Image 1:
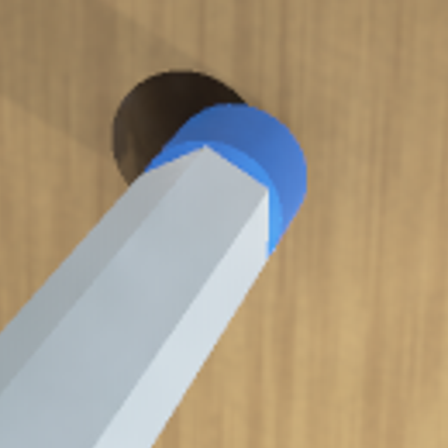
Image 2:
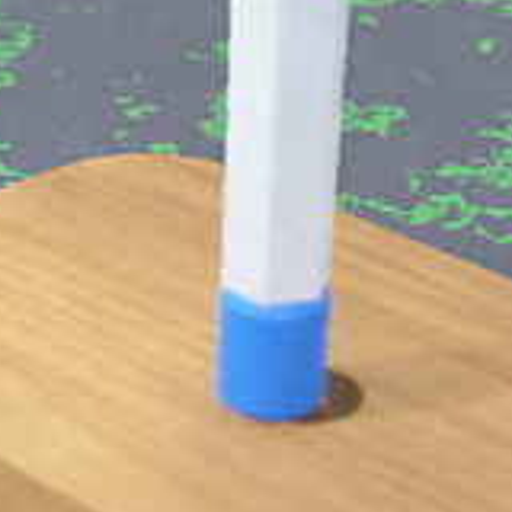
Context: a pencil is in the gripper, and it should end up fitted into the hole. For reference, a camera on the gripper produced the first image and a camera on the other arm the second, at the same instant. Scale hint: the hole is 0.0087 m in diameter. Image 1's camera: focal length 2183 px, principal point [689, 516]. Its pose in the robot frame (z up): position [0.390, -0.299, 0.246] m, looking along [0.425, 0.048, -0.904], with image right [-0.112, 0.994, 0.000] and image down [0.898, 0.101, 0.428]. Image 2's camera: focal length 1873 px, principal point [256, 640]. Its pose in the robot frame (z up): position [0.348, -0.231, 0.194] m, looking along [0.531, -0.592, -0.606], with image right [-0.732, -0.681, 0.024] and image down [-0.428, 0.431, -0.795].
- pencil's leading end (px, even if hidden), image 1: [242, 167]
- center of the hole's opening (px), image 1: [187, 145]
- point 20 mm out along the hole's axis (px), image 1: [102, 258]
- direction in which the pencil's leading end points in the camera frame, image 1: [0.02, -0.42, 0.91]
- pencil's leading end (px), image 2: [269, 402]
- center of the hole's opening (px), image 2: [306, 393]
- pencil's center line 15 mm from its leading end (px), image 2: [279, 210]
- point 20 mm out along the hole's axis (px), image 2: [318, 135]
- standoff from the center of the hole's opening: 0.2 mm
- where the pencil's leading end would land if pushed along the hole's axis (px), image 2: [269, 404]
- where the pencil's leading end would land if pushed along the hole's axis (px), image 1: [242, 166]
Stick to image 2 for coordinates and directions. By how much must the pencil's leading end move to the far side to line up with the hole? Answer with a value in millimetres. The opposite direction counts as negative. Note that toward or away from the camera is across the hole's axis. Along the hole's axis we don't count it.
1.8
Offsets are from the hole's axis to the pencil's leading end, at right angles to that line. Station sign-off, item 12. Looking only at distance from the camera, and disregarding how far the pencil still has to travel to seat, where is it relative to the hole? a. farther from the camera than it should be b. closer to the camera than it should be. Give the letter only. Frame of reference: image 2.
b
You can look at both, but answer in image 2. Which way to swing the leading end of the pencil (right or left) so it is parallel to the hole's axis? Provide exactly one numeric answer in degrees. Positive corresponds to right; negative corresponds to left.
1
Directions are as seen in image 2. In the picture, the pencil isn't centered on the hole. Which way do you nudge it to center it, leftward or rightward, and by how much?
Rightward, 2.7 mm
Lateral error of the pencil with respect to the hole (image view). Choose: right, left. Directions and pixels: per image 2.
Left
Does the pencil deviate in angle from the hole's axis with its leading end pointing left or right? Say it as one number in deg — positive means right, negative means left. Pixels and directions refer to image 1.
1
